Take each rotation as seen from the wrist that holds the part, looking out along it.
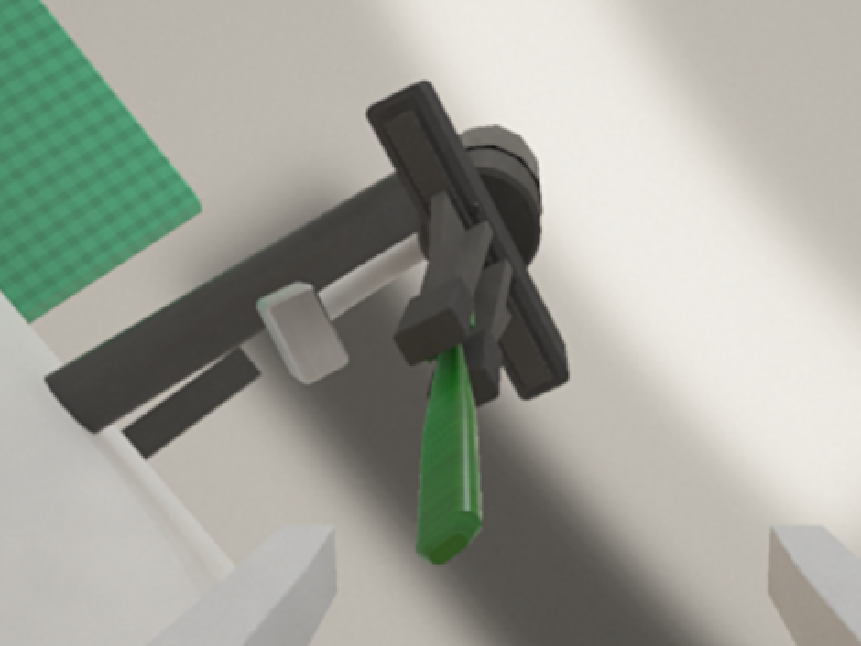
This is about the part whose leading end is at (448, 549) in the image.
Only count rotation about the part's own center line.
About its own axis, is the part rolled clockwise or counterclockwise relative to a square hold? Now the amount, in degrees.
15 degrees clockwise
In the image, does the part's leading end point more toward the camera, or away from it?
toward
